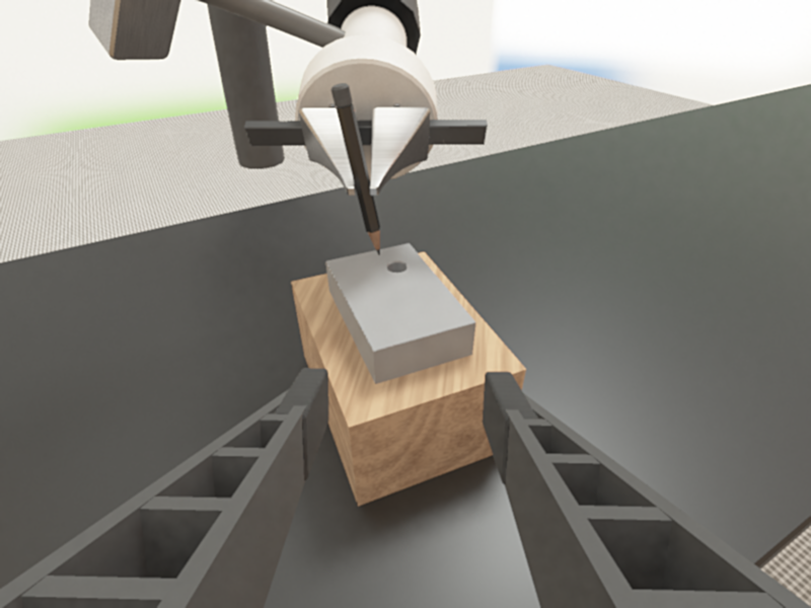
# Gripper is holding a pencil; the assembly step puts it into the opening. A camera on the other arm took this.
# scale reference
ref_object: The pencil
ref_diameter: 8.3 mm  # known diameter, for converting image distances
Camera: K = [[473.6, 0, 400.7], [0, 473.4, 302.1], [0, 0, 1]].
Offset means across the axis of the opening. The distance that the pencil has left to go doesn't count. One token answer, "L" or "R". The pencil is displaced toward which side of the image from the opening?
L
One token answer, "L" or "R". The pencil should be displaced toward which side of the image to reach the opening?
R
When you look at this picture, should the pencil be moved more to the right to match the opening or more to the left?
right
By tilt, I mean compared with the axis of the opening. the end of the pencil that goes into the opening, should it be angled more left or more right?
left
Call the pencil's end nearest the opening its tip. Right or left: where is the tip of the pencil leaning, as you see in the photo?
right
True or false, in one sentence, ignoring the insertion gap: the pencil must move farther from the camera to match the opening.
True, it must move farther from the camera.
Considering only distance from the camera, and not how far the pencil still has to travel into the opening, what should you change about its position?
Move it farther from the camera
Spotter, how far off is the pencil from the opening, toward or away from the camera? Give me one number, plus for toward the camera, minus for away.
+4 mm
